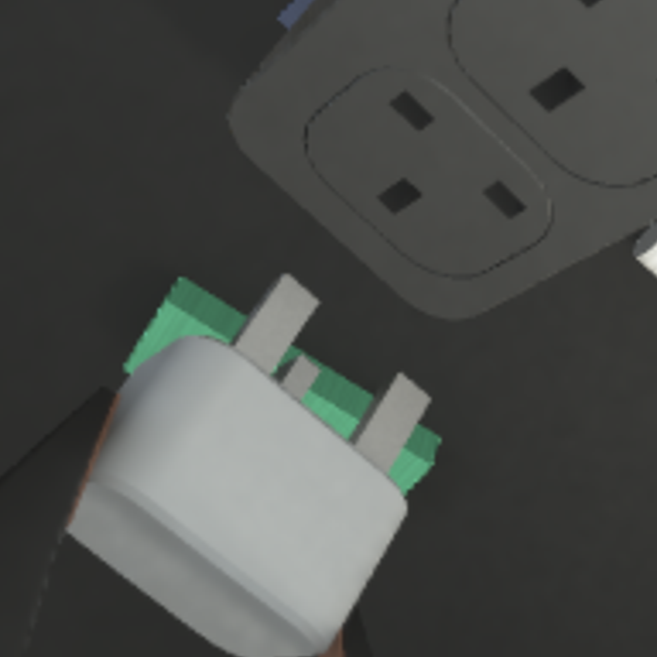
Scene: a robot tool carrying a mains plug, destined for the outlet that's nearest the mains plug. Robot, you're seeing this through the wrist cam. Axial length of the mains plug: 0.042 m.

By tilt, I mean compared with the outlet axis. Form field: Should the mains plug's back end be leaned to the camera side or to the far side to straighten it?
The back end should be leaned 5° to the camera side.

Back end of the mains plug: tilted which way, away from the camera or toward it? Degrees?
Away from the camera, 5°

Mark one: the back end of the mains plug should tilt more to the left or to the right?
right
